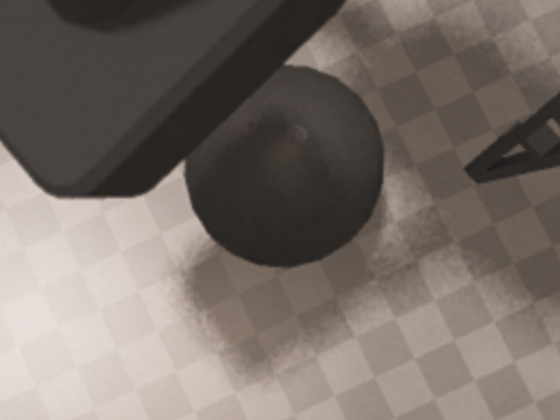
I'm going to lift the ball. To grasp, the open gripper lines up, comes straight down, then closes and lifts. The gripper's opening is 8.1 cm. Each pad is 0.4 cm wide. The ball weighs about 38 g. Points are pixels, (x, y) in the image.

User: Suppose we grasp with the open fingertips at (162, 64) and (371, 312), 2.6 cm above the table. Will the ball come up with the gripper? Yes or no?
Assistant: Yes
